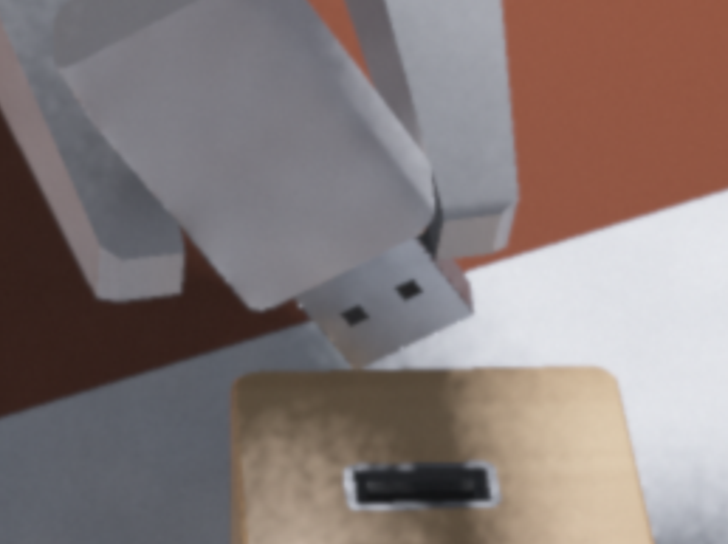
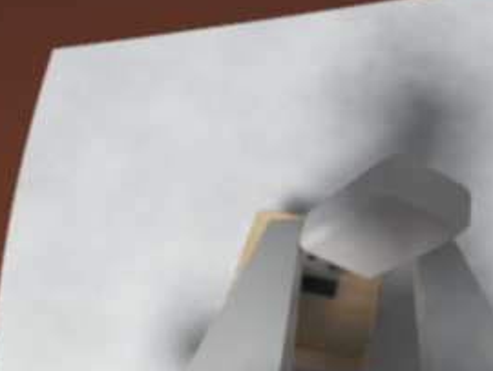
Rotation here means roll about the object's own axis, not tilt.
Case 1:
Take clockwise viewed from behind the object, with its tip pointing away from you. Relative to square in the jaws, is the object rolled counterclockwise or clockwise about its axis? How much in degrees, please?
clockwise, 13°
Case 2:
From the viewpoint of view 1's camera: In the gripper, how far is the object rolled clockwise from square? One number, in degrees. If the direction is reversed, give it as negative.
13
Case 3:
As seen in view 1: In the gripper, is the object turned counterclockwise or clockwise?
clockwise
